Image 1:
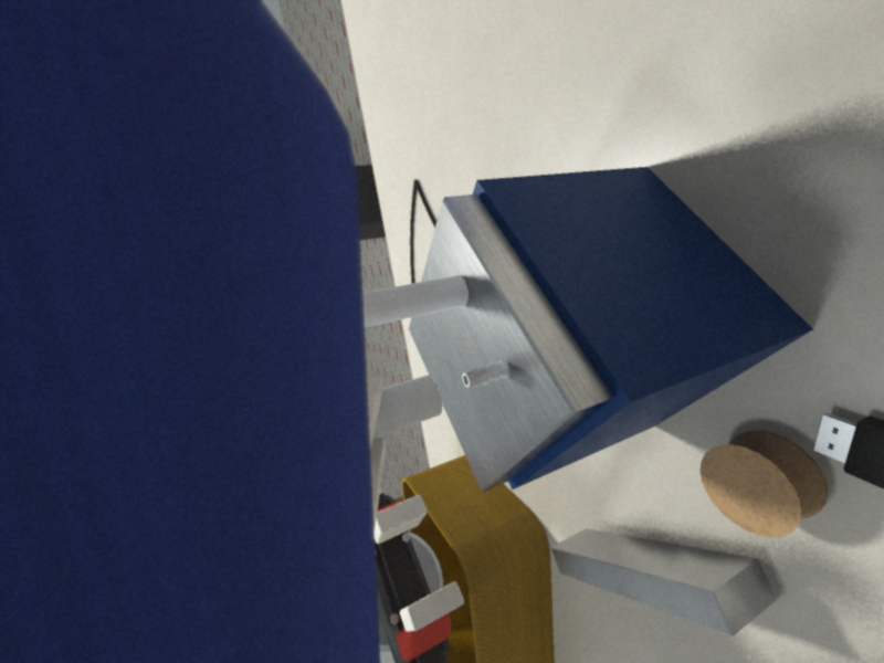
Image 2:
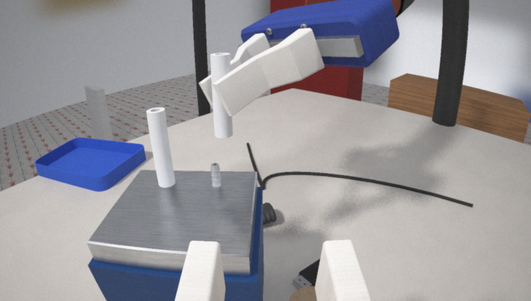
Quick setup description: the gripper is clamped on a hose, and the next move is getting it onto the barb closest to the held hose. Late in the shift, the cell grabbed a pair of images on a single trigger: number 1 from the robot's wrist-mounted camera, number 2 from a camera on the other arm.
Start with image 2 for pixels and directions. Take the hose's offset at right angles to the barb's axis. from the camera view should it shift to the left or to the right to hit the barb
to the left

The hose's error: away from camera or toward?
Away from the camera.

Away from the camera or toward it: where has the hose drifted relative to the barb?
Away from it
